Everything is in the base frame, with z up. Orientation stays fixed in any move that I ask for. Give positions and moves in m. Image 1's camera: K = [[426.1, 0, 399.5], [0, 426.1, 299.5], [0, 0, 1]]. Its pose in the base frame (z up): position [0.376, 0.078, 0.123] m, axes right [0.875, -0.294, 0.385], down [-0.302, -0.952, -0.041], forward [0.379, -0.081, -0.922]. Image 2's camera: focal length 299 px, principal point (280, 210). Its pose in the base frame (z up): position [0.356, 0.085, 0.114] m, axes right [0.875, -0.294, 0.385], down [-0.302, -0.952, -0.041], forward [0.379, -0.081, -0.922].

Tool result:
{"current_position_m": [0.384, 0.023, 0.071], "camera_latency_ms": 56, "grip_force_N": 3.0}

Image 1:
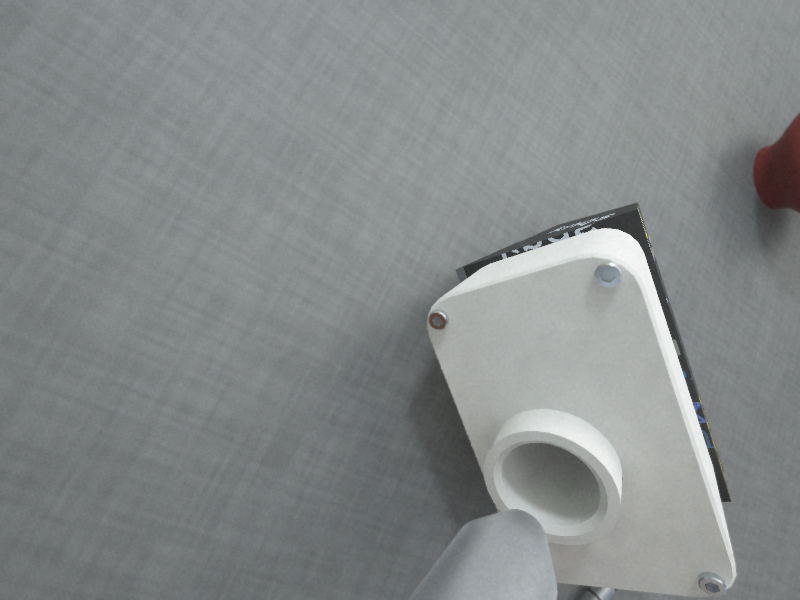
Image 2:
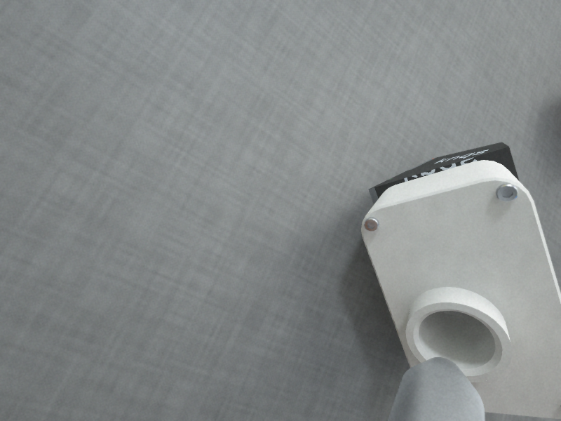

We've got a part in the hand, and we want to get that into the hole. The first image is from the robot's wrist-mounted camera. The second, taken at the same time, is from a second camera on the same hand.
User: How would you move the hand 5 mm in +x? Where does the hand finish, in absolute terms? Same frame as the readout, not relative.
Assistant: [0.389, 0.023, 0.071]
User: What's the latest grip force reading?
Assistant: 3.0 N
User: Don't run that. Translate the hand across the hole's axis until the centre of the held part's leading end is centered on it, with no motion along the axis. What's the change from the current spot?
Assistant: [0.002, 0.001, 0.003]
